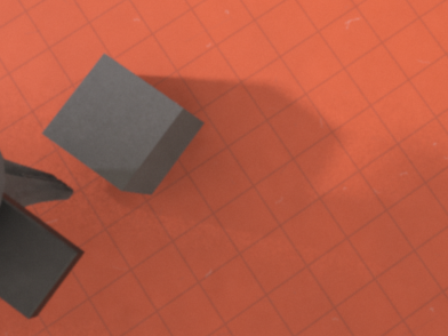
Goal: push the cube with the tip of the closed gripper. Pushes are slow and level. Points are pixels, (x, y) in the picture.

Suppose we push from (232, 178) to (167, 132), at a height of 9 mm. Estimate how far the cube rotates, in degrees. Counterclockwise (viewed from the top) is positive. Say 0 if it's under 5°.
14
